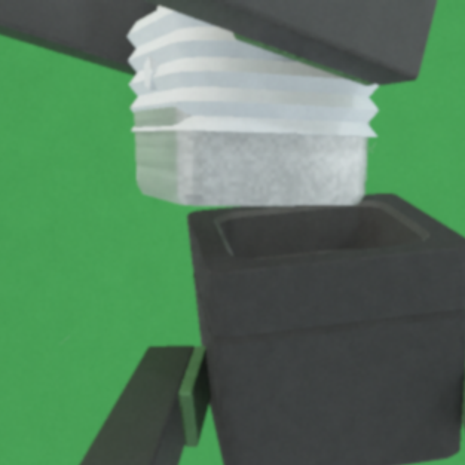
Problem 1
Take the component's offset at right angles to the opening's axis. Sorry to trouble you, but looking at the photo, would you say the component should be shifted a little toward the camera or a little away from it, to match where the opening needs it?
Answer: away
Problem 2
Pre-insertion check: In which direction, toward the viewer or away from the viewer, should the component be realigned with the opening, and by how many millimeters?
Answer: Away from the viewer, 16.0 mm
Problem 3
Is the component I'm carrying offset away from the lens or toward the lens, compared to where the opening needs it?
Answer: It's offset toward the lens.
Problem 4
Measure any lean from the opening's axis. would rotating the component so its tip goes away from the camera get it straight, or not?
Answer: yes
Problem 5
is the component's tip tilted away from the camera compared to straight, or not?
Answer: no
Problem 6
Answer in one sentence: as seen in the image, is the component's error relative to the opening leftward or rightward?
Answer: Its error is leftward.
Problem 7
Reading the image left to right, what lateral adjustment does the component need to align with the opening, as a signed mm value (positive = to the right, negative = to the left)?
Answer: +11.6 mm
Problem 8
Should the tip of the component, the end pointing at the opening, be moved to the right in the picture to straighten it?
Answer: Yes
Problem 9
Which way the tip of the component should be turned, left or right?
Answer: It should be turned to the right.
